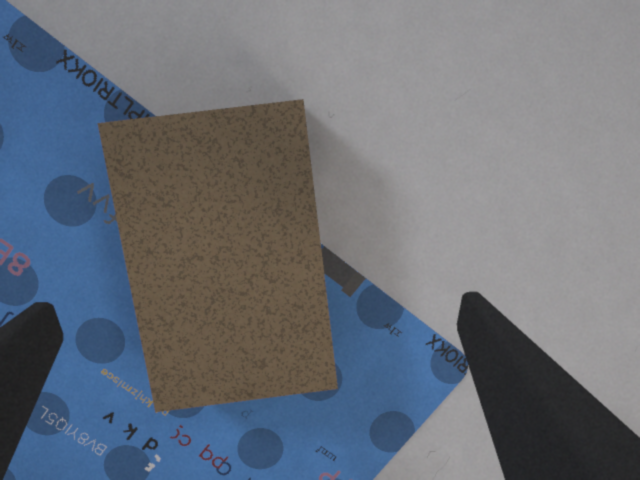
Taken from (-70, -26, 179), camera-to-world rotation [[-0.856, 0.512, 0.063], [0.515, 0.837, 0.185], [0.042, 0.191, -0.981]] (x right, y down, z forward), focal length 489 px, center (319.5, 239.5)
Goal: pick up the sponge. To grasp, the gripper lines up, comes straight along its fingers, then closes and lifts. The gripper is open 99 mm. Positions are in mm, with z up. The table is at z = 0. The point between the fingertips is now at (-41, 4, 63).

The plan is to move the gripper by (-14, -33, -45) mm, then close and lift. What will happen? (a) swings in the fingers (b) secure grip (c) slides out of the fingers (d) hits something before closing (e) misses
b

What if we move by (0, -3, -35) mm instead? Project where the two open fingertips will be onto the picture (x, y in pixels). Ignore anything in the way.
(106, 273) and (420, 267)

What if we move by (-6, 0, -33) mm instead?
(124, 273) and (441, 267)
